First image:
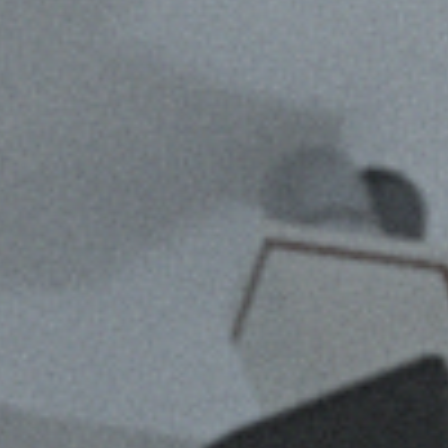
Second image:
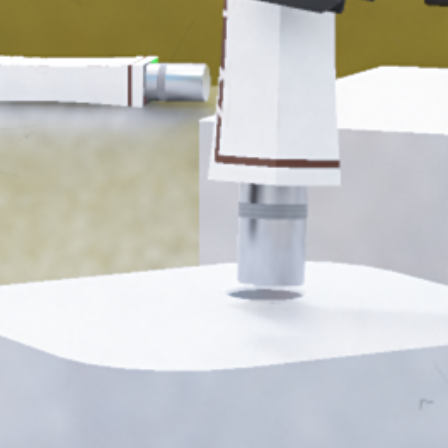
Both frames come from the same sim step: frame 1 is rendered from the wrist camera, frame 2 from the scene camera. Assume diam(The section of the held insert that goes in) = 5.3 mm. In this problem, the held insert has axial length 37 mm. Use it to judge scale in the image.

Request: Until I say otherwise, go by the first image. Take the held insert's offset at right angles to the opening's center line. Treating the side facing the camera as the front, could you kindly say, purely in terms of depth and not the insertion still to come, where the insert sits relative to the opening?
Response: In front of it
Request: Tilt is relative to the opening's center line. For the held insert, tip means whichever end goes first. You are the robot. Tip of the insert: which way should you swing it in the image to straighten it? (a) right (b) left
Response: a
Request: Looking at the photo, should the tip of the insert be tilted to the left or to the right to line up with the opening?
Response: To the right.
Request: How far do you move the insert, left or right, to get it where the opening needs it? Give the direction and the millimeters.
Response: 2 mm right
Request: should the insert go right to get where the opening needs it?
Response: yes
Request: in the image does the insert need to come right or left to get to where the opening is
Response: right
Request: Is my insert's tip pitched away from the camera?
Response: No.
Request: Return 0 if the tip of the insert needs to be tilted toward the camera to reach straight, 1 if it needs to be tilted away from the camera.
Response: 1
